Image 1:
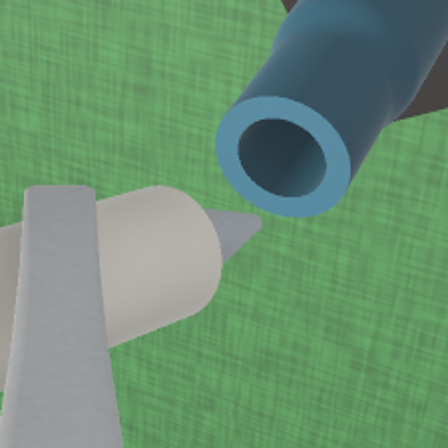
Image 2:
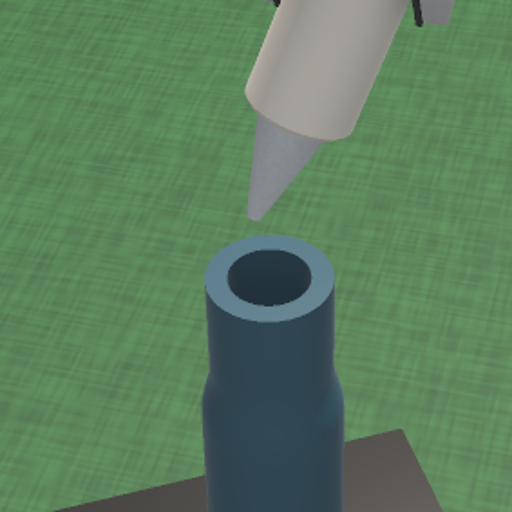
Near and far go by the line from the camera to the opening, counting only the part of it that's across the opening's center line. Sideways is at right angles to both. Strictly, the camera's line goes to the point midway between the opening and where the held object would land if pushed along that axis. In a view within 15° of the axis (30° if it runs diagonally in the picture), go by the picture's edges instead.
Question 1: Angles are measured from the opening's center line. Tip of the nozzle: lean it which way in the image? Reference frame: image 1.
Left

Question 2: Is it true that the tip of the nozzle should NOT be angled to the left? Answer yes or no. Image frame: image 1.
no

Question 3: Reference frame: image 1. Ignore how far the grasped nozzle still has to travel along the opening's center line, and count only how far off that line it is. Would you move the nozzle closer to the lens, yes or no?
Yes

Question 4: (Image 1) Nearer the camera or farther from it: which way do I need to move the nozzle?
Nearer the camera.

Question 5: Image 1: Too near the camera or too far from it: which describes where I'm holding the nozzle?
Too far from it.

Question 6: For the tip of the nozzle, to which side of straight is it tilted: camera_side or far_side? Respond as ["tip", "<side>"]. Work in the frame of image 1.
["tip", "far_side"]

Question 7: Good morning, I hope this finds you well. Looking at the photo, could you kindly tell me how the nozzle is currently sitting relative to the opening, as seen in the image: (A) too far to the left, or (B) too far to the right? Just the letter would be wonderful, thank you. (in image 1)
B

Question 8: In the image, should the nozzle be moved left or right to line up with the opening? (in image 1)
Left

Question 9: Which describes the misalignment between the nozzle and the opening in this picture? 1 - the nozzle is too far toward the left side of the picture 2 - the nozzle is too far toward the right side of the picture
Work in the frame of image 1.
2
